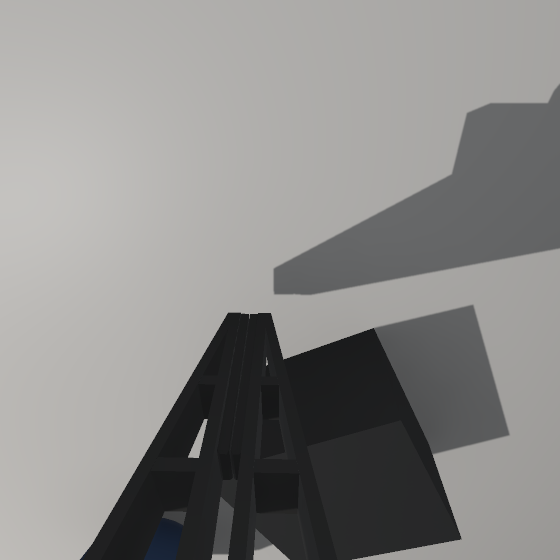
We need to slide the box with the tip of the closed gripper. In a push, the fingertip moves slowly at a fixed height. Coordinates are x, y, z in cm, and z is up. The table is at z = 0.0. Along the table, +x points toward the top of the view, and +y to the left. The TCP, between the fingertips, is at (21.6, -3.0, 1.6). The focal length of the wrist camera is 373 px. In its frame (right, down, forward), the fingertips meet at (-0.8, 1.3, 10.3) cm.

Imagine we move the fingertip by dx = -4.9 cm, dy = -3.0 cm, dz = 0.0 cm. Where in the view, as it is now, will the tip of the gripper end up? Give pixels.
(342, 437)

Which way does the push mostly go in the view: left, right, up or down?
down

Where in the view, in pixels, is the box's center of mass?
(334, 457)

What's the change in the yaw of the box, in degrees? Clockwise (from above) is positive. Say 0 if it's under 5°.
21
